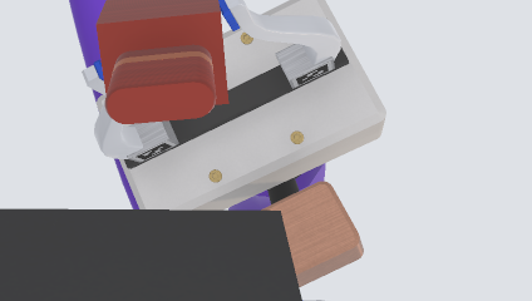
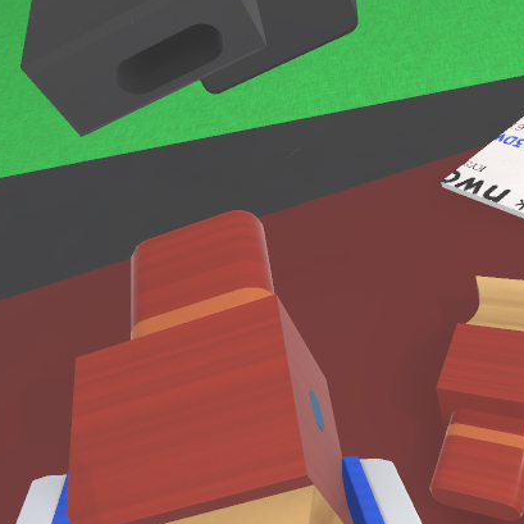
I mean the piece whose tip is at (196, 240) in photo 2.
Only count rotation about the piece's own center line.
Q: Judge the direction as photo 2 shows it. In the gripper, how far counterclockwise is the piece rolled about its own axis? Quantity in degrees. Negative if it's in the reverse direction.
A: 22

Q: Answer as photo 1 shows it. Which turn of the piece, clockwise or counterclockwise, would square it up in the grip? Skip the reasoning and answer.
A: Counterclockwise

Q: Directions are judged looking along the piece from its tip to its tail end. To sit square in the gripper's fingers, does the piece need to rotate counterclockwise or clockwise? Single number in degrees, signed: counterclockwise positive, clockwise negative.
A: 22

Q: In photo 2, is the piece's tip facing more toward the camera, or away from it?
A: Away
